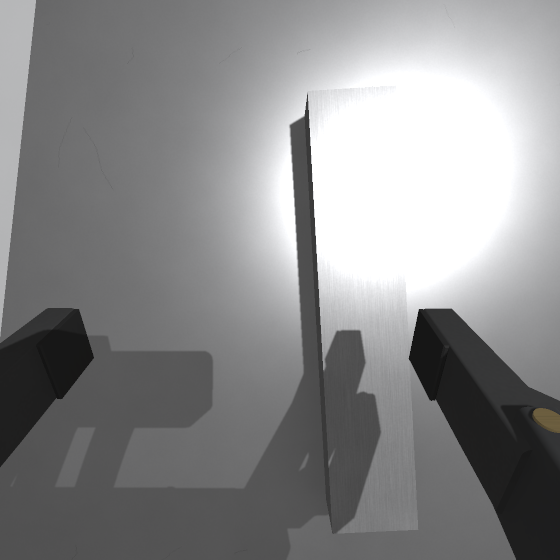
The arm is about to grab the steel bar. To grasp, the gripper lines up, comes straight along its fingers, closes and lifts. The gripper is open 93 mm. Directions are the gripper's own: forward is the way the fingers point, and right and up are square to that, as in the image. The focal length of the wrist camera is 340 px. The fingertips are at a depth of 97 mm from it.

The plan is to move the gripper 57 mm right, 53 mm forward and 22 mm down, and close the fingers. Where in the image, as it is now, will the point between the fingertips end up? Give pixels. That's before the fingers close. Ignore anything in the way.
(388, 305)

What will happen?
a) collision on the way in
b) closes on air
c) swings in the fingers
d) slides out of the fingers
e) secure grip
e

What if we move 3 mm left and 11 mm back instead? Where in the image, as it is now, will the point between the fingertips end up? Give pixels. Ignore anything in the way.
(232, 358)

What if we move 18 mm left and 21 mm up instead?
(175, 268)

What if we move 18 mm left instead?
(187, 333)

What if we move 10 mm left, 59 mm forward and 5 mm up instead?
(237, 244)

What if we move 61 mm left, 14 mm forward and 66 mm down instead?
(111, 446)
